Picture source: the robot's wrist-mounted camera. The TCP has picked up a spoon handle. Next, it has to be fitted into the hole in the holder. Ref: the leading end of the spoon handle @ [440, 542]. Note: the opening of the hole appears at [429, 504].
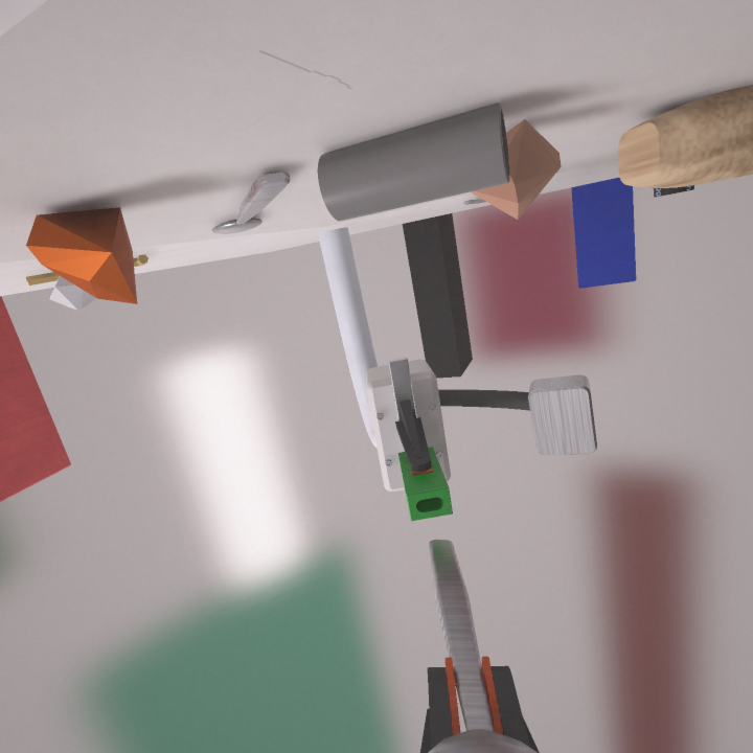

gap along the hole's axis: 28 mm
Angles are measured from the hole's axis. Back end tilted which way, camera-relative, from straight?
Toward the camera.
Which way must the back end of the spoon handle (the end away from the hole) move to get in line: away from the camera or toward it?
Away from the camera
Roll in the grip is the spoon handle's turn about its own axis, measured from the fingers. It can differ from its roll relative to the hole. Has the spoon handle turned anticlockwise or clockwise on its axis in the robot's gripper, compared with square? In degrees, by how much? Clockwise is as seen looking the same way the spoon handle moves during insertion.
clockwise, 3 degrees
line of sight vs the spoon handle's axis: 16 degrees
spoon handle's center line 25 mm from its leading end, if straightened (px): [451, 581]
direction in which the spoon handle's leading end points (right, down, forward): [0.08, 0.07, 0.99]
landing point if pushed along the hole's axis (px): [430, 508]
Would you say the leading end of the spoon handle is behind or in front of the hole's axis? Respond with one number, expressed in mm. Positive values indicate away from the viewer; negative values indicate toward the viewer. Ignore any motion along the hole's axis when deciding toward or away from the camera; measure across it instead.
2
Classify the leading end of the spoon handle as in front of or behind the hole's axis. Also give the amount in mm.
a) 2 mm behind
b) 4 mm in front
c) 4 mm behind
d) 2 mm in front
a
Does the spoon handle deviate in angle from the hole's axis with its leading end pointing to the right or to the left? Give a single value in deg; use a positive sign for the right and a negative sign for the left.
1
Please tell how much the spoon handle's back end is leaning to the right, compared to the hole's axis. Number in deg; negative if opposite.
-1
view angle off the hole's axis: 30 degrees
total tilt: 18 degrees
